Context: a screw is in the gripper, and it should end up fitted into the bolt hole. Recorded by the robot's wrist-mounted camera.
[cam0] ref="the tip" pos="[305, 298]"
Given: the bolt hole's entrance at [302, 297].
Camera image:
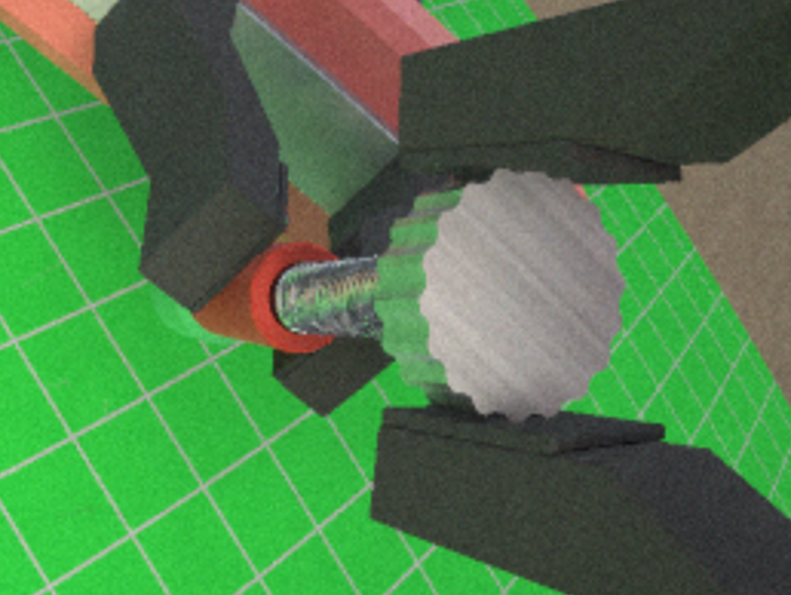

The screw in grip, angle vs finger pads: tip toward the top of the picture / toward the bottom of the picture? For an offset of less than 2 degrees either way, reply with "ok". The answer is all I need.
Down
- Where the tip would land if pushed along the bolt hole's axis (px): [302, 298]
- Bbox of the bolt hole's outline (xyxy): [268, 261, 335, 334]
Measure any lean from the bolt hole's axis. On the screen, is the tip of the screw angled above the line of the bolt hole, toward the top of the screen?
No
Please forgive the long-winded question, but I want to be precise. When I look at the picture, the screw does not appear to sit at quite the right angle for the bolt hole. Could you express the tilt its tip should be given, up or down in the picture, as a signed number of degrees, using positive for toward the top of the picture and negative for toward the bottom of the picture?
+2°
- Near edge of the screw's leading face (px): [274, 295]
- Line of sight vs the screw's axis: 23 degrees
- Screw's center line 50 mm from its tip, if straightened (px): [492, 316]
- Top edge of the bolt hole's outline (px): [306, 261]
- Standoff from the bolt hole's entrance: 1.3 mm
